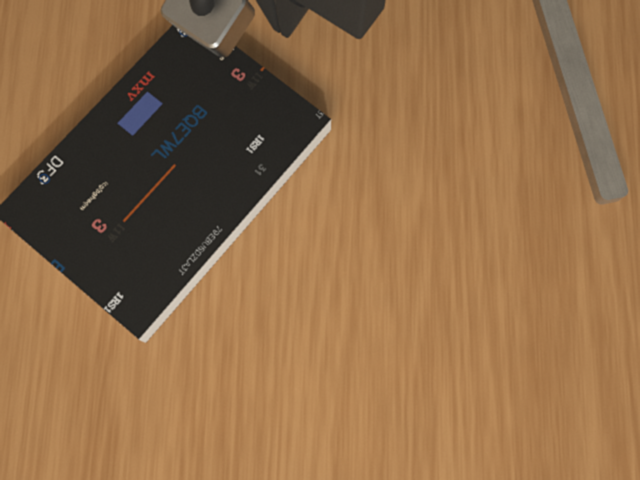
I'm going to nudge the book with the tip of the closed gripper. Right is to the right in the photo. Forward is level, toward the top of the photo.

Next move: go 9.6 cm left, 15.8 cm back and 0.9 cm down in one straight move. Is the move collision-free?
No
